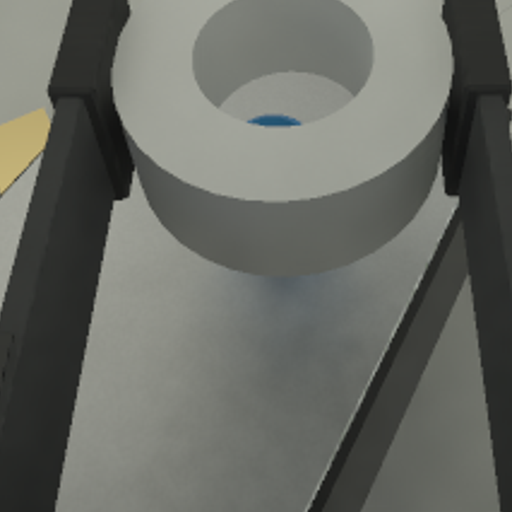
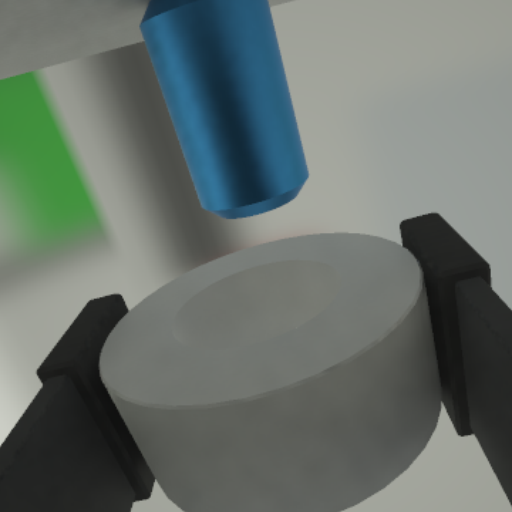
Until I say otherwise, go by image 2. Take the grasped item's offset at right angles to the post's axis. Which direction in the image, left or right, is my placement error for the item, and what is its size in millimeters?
Left, 4 mm
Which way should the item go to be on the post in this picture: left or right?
right
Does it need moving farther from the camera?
Yes.
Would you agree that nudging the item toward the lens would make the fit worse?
Yes
